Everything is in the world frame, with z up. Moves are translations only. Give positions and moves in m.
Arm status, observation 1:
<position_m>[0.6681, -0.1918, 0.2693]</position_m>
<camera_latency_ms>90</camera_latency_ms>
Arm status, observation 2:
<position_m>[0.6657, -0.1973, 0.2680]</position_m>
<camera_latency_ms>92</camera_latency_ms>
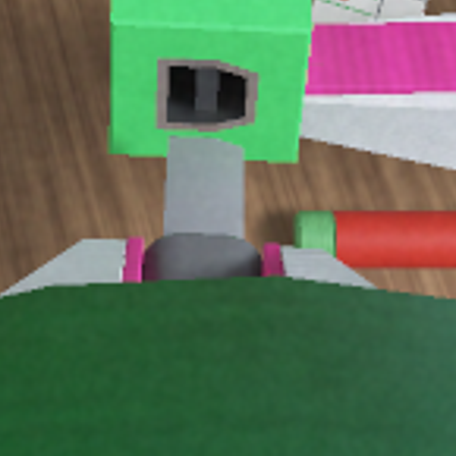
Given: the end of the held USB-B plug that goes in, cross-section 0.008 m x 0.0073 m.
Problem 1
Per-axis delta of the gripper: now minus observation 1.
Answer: [-0.0024, -0.0055, -0.0013]
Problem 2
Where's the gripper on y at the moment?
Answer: -0.1973 m
